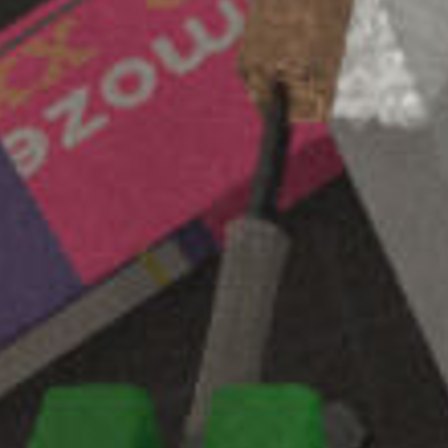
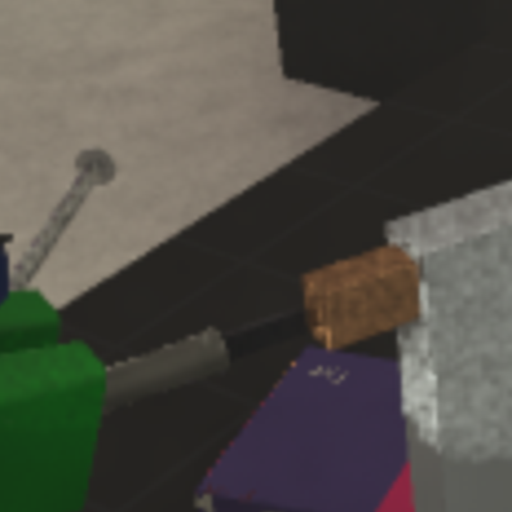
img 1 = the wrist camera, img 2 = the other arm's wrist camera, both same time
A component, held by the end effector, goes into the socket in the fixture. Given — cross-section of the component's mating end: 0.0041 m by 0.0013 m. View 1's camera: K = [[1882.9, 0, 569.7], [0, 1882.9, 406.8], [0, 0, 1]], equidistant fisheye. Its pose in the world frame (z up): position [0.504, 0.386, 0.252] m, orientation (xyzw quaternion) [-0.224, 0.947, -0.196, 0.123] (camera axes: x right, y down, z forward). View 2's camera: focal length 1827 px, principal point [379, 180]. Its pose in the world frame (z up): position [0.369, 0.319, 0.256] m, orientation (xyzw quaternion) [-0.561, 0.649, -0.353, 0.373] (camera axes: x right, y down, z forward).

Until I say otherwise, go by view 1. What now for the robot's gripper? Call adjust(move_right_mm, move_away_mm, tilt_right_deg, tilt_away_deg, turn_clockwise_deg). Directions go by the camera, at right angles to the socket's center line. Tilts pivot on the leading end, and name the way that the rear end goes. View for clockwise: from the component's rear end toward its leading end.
adjust(-0.2, -0.1, 0, 0, 0)
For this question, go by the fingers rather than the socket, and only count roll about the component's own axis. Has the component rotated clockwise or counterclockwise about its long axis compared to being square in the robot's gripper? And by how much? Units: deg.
Can't tell exactly from this view: somewhere between 25 degrees clockwise and 16 degrees counterclockwise. I'd look again from closer, or from another side.
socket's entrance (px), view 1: [282, 96]
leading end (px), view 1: [281, 114]
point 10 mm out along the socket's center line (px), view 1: [263, 187]
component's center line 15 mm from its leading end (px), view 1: [253, 254]
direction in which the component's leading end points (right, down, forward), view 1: [0.10, -0.90, 0.42]
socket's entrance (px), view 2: [314, 313]
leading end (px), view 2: [303, 319]
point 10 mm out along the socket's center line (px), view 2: [252, 336]
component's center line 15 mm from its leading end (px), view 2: [208, 353]
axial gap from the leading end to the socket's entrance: 0.20 cm
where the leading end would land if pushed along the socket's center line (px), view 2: [315, 315]
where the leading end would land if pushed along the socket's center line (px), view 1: [285, 97]
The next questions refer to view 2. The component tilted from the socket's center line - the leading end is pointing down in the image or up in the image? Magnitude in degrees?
0 degrees
